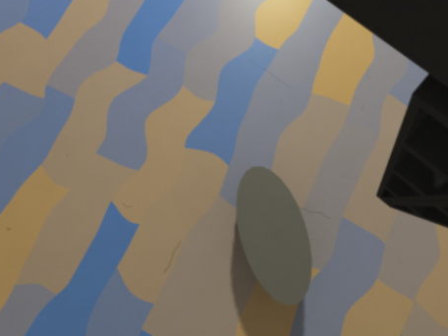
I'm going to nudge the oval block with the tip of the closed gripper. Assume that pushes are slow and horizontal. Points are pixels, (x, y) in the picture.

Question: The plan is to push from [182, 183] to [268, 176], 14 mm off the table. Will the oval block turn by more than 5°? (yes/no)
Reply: yes
